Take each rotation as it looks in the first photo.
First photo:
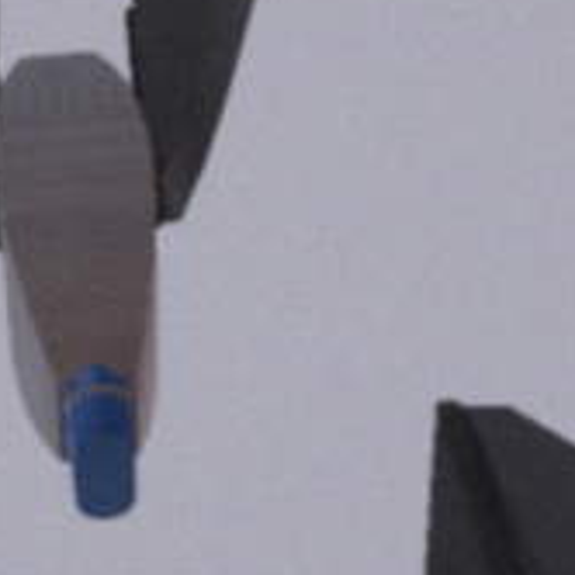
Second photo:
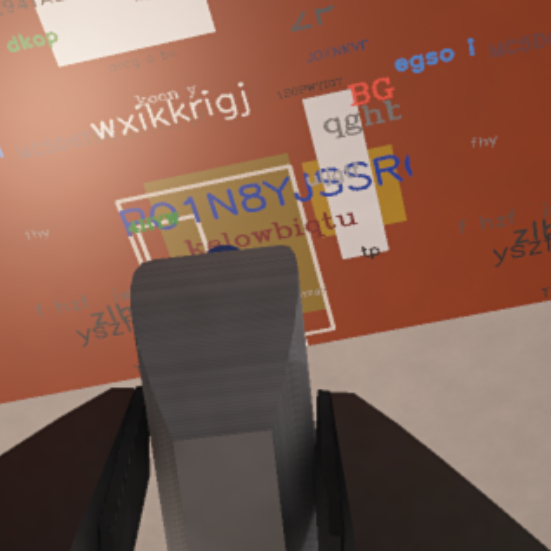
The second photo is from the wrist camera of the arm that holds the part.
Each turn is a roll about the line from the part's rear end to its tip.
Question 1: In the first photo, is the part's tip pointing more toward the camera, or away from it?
Toward
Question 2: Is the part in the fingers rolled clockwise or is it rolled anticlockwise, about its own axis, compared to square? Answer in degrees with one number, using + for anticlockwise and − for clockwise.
-7
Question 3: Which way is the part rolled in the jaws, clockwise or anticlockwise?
Clockwise
